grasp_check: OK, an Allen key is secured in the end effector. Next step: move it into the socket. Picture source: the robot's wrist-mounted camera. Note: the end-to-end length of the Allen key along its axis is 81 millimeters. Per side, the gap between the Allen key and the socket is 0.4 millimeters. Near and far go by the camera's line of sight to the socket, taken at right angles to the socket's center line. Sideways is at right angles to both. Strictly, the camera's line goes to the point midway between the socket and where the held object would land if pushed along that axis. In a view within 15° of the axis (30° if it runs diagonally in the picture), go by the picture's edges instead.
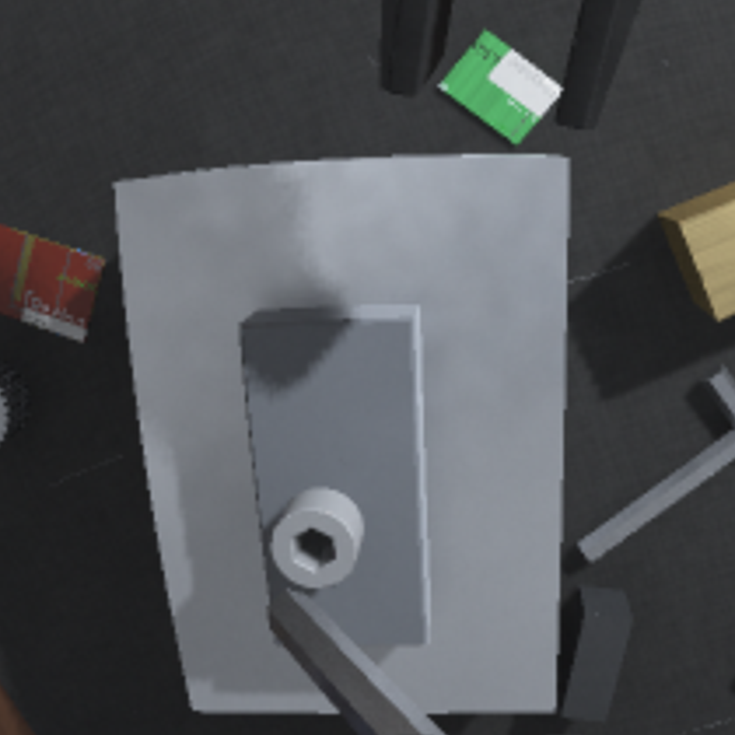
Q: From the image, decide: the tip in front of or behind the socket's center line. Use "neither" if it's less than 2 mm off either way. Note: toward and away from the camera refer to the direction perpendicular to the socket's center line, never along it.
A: In front
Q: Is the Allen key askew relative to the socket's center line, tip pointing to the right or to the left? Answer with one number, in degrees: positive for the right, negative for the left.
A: -30
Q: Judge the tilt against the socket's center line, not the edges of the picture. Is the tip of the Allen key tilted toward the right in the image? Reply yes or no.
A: no
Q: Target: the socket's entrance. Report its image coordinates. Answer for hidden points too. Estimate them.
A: (313, 550)
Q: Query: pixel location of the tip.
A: (287, 610)
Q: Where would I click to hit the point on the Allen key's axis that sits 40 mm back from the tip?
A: (381, 714)
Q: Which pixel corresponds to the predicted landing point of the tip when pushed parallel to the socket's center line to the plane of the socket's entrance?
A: (314, 539)
